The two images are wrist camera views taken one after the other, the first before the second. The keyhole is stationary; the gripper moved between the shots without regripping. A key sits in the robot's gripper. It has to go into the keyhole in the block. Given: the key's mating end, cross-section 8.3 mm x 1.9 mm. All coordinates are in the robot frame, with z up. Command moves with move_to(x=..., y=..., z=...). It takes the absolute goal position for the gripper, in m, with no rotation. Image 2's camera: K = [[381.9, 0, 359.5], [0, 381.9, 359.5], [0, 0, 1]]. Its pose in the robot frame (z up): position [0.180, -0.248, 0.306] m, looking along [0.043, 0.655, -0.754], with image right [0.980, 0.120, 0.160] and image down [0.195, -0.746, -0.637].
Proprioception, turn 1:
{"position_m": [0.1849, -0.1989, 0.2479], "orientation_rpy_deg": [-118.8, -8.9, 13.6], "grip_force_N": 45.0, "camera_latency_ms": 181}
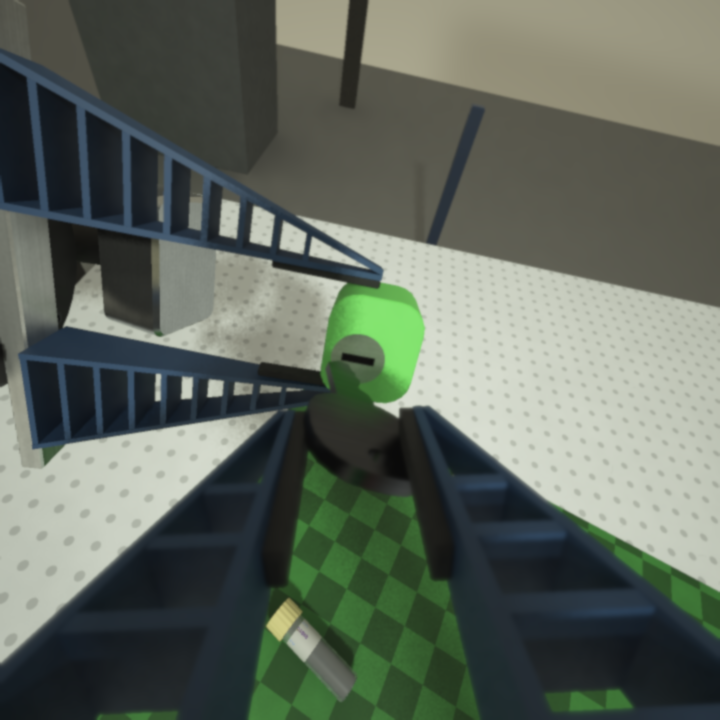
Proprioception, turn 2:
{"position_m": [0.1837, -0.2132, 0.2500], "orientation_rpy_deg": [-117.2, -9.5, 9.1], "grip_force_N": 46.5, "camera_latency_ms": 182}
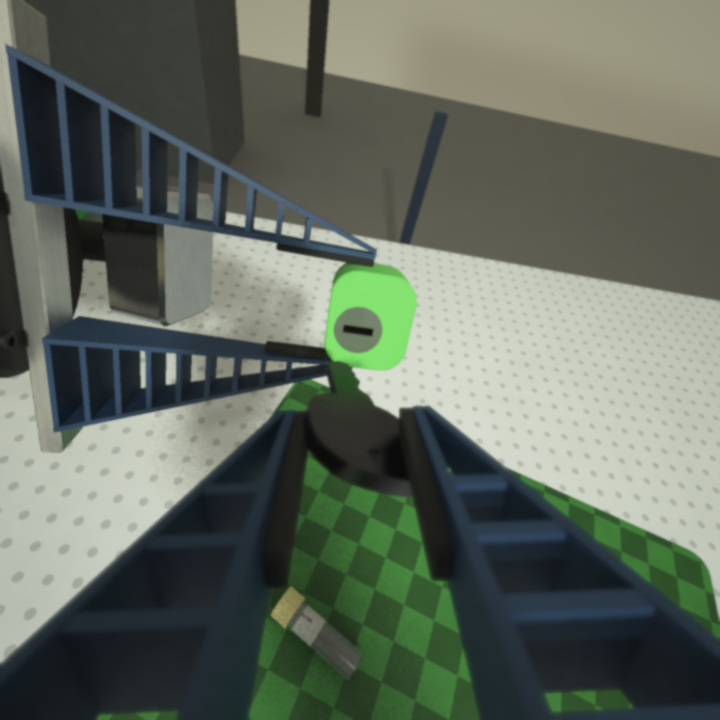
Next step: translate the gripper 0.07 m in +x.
move_to(x=0.2537, y=-0.2132, z=0.2500)
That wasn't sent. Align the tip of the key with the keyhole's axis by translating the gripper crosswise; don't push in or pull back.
move_to(x=0.1880, y=-0.2125, z=0.2507)
